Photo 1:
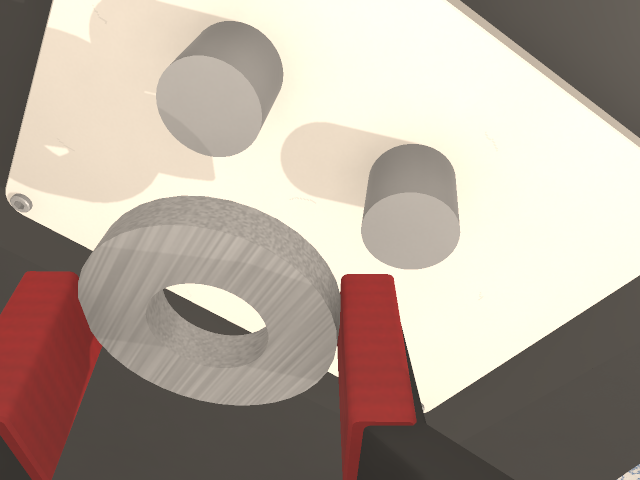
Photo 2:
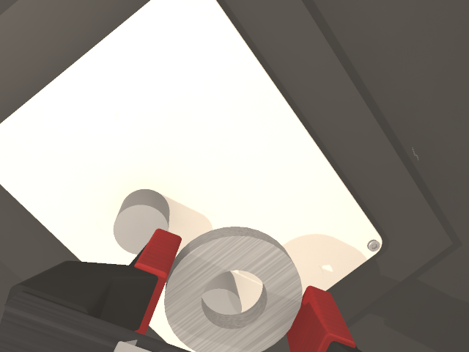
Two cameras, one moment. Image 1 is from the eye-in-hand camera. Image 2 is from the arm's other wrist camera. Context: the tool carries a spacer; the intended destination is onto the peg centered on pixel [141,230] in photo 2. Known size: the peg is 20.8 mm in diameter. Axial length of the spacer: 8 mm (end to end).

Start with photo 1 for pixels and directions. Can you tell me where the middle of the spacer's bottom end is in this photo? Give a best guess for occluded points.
(219, 296)

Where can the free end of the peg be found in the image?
(409, 233)

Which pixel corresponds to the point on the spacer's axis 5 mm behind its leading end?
(211, 316)

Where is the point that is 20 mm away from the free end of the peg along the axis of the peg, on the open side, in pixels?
(407, 300)

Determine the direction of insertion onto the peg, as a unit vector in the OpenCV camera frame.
[0.15, -0.63, 0.76]

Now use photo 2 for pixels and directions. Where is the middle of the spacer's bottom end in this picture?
(231, 287)

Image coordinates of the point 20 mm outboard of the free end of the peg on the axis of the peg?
(135, 254)

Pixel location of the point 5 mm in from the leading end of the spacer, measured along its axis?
(233, 295)

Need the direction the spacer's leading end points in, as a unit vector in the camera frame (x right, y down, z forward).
[-0.12, -0.26, 0.96]

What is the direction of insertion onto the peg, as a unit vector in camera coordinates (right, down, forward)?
[-0.14, -0.27, 0.95]

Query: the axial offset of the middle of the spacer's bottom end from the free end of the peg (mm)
24.5 mm

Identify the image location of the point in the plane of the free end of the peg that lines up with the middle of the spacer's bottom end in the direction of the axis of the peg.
(224, 254)

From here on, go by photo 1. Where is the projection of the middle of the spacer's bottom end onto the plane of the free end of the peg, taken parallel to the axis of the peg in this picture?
(252, 217)

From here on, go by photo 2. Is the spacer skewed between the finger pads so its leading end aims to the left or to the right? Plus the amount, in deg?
left, 8 deg

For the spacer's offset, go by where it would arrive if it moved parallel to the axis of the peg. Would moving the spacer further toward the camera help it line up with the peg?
Yes

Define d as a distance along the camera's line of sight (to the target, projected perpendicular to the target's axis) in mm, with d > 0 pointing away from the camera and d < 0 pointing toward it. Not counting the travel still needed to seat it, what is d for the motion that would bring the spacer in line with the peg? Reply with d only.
-12.3

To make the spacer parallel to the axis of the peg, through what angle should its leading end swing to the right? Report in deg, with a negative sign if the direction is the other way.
-1
